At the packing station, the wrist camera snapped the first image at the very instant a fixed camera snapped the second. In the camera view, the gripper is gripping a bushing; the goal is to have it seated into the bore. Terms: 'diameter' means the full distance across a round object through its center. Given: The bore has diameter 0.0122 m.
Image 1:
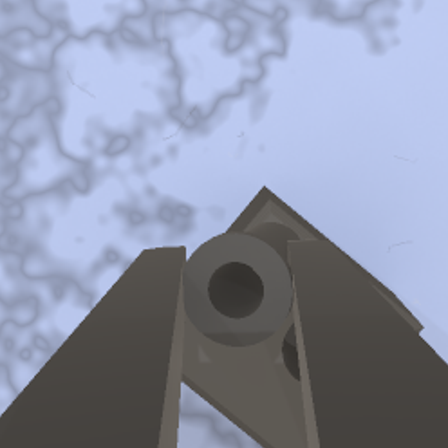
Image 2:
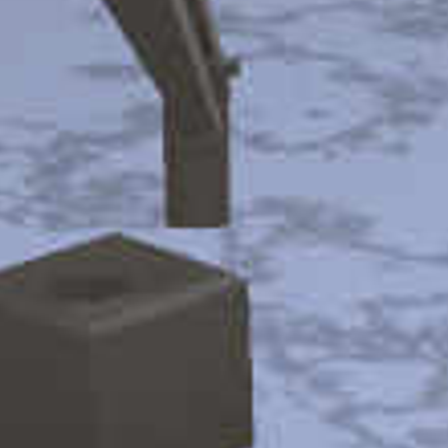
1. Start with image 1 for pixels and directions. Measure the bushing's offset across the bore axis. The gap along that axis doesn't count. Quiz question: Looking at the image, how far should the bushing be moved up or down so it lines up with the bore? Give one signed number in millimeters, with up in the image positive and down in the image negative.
-16.5 mm
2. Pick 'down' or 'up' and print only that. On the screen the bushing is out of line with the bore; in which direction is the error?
up
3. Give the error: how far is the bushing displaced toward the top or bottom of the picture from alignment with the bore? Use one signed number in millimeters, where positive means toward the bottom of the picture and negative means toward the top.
-16.5 mm
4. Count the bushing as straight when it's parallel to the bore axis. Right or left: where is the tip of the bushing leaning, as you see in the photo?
right
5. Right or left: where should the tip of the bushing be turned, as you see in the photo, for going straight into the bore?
left
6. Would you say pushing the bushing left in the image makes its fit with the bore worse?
Yes
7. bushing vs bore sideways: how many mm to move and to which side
8.2 mm, right
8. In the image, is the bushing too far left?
Yes
